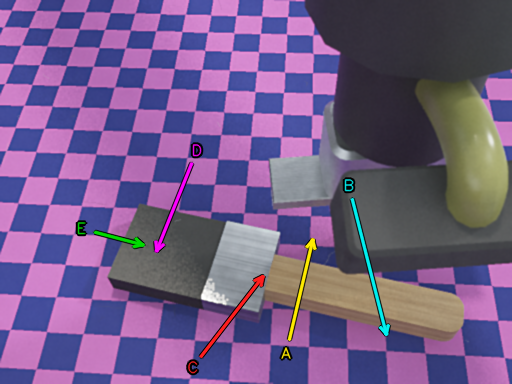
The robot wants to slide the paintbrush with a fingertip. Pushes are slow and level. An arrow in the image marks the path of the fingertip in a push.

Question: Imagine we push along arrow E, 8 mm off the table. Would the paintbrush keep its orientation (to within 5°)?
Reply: Yes

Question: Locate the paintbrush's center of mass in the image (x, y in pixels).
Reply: [259, 274]
